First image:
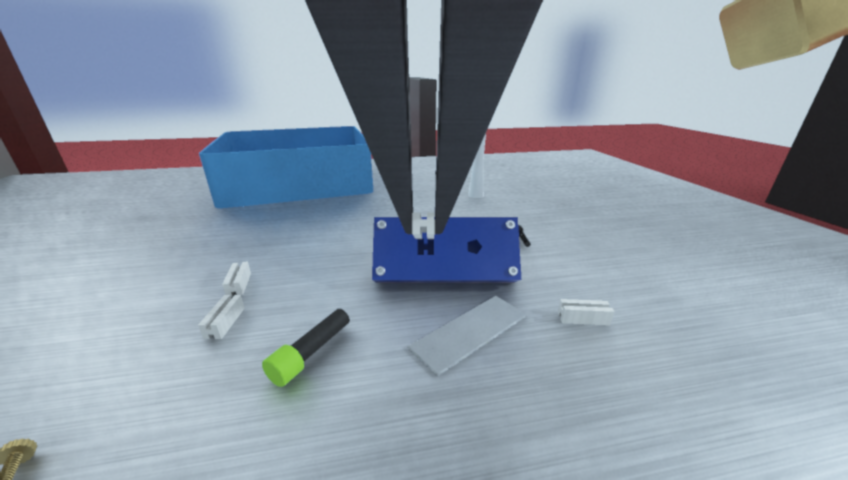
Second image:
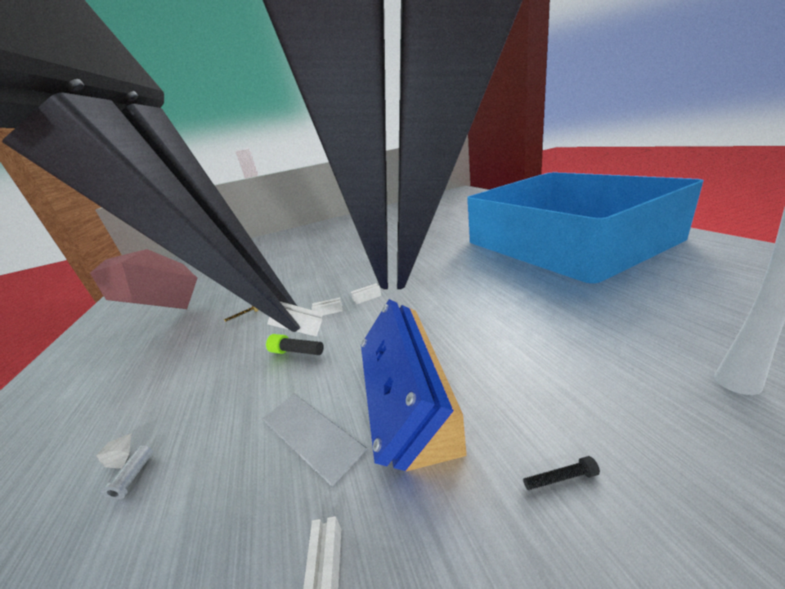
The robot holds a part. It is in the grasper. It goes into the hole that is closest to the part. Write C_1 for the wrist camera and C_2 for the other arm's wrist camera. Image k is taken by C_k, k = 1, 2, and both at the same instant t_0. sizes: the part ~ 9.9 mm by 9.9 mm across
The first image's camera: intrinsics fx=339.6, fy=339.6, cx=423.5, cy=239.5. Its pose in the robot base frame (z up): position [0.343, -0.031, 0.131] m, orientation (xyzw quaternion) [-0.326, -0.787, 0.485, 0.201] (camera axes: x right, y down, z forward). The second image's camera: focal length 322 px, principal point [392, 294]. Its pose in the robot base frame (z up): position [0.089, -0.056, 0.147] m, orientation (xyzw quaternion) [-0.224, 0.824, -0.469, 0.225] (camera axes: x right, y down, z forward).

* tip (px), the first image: [424, 229]
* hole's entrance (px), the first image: [425, 246]
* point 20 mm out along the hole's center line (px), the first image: [425, 239]
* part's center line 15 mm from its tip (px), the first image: [424, 226]
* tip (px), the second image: [319, 324]
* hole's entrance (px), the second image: [380, 350]
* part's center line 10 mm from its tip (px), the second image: [302, 320]
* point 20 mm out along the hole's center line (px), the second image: [351, 339]
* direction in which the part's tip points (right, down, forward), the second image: [0.92, 0.28, 0.27]
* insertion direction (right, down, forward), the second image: [0.85, 0.39, 0.34]
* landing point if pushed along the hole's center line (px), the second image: [381, 348]
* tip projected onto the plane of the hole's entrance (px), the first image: [424, 245]
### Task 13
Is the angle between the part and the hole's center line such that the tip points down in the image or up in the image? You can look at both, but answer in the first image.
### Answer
up
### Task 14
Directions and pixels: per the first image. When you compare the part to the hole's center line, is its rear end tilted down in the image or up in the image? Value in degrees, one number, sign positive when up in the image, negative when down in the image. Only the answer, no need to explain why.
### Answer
-8
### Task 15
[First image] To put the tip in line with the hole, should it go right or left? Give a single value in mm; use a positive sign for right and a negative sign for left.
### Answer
0.7
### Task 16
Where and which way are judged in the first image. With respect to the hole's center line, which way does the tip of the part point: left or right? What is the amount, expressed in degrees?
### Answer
1 degree right
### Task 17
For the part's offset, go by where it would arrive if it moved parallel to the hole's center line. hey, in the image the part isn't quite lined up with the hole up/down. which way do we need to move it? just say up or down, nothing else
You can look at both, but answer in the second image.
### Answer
down
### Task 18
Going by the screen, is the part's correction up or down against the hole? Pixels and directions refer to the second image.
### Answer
The correction is down on the screen.
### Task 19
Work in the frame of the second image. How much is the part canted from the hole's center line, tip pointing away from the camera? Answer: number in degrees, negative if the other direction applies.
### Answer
-5
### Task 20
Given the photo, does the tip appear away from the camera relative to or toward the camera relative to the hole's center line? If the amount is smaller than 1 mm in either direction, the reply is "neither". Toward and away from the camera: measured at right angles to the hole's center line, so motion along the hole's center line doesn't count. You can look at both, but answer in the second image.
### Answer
neither
